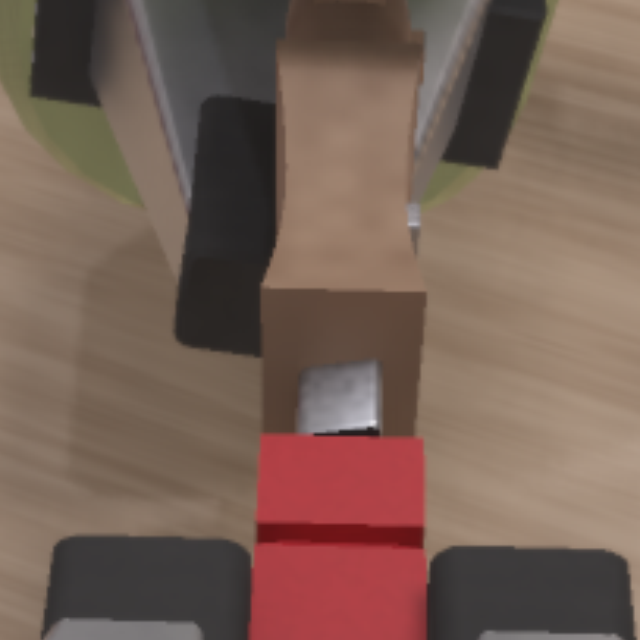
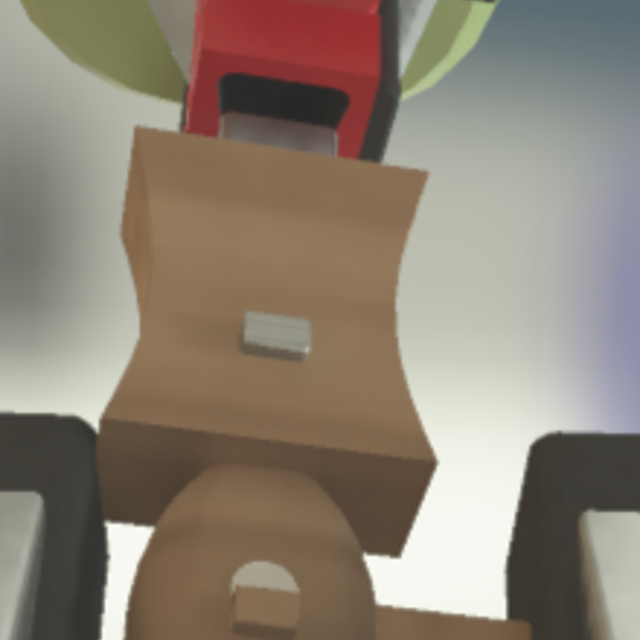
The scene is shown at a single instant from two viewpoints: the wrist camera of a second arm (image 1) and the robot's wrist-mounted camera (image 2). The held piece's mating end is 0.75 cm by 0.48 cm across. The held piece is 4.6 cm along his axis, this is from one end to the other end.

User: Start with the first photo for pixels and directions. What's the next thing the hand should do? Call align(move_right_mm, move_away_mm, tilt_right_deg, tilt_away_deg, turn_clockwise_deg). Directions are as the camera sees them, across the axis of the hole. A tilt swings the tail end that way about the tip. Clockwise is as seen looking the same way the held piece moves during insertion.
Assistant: align(0.1, -0.2, 0, 0, 0)
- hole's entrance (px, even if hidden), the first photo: (339, 505)
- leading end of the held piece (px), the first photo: (338, 469)
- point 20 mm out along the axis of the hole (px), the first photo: (344, 260)
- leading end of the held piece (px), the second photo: (274, 146)
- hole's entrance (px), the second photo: (279, 115)
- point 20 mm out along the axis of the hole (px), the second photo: (269, 348)
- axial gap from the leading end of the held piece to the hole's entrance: 3 mm
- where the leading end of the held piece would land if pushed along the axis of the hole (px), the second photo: (275, 116)
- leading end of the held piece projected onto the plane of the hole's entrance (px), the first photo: (337, 508)
